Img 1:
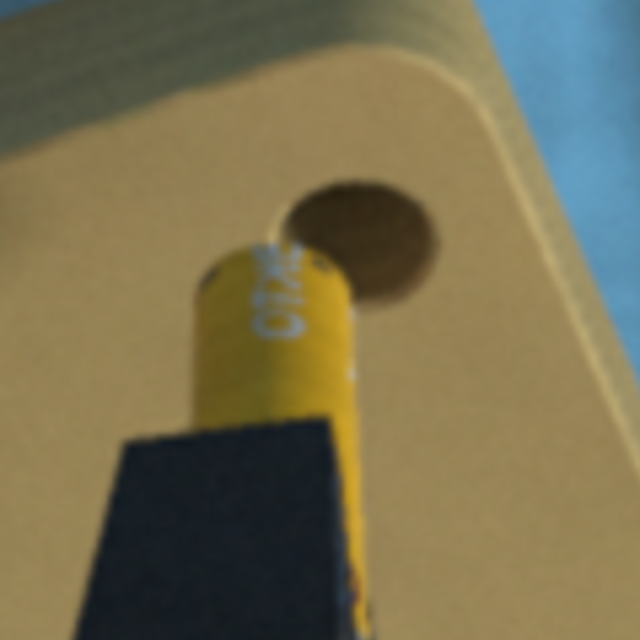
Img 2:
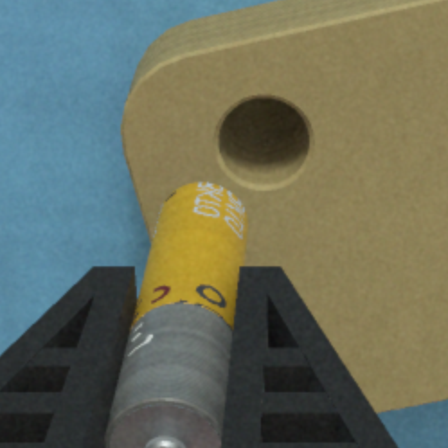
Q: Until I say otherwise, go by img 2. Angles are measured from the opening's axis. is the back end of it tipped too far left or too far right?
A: left
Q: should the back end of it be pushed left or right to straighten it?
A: right
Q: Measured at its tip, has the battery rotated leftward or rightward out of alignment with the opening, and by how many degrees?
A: Rightward, 2°
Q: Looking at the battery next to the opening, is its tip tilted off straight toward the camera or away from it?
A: Its tip is tilted off toward the camera.
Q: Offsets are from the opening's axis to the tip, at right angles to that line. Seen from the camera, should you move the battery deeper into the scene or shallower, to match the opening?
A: Shallower
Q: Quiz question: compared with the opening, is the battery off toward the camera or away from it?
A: Away from it
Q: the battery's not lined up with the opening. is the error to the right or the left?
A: to the left
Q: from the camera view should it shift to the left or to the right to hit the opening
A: to the right
